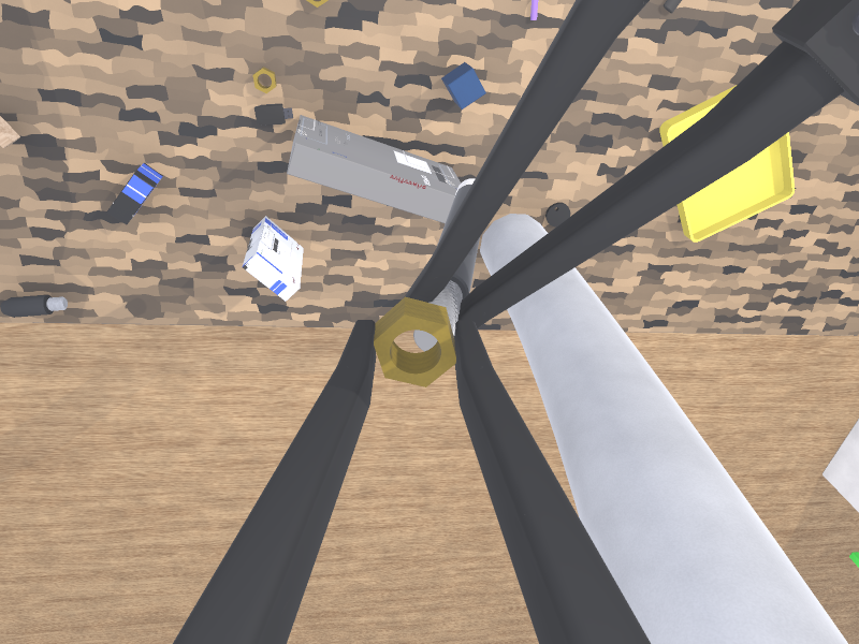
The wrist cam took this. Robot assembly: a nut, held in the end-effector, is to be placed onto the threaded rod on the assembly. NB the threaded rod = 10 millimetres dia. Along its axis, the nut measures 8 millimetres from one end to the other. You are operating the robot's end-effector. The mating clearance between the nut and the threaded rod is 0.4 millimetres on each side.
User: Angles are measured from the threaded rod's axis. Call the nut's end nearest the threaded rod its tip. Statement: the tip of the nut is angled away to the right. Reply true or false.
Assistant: false
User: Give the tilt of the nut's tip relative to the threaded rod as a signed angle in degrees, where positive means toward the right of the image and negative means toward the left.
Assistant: -9°
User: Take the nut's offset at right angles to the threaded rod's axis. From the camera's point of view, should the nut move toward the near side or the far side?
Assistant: Toward the far side.
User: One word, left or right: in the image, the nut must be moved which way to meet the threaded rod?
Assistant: right
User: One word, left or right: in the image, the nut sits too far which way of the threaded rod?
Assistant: left
